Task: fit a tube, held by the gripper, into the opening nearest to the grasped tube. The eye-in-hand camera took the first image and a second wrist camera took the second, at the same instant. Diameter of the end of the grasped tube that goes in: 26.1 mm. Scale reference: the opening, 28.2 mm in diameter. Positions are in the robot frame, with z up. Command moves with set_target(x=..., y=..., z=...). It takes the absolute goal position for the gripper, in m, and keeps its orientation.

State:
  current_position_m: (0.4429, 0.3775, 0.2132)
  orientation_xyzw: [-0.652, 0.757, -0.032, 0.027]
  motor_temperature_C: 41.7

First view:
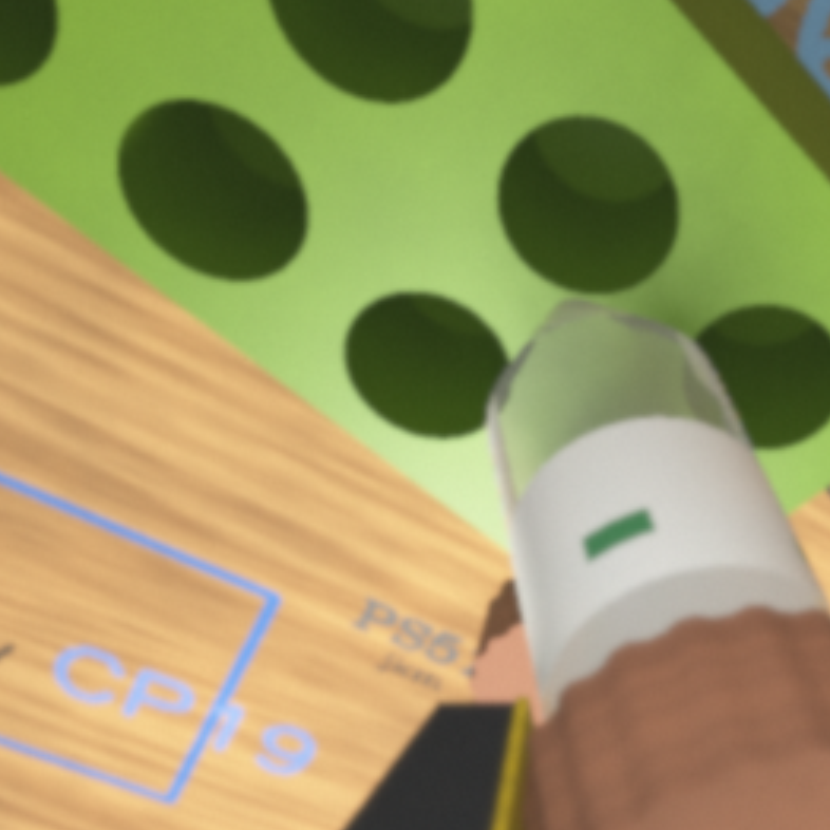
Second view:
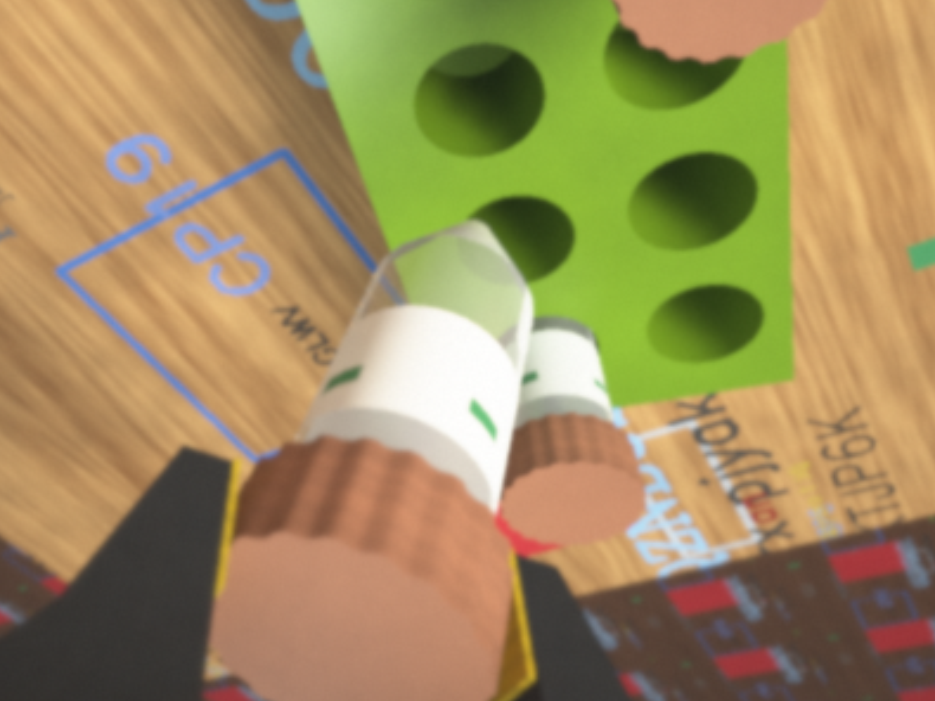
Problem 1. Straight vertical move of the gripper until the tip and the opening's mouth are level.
set_target(x=0.4429, y=0.3775, z=0.1686)
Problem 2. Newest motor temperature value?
41.7 C
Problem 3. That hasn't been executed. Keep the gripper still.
set_target(x=0.4429, y=0.3775, z=0.2132)
